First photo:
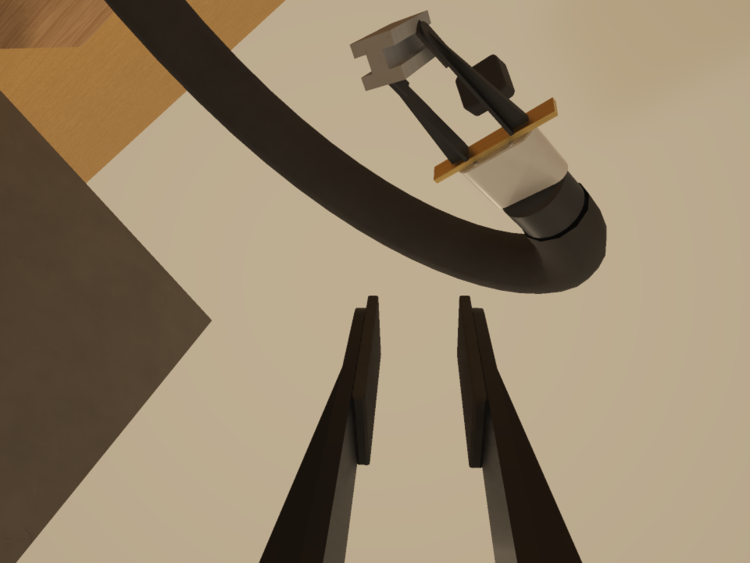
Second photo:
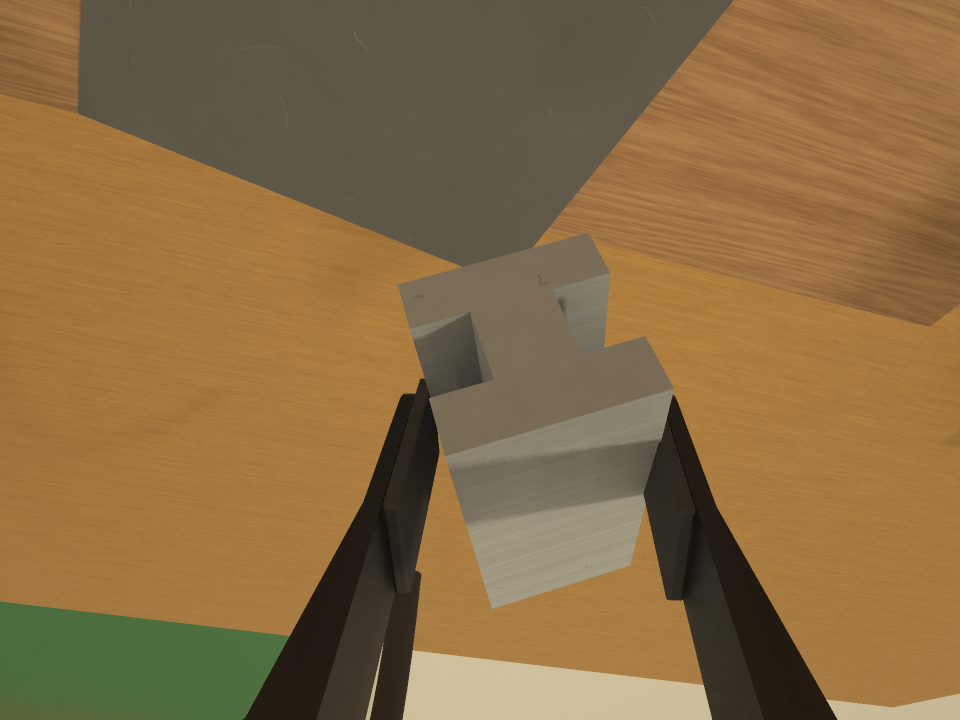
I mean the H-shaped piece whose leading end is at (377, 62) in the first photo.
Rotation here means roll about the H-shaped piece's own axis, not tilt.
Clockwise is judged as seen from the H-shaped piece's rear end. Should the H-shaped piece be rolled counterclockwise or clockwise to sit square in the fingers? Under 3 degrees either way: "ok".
clockwise

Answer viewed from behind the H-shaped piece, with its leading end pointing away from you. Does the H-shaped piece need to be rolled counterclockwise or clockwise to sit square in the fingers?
clockwise
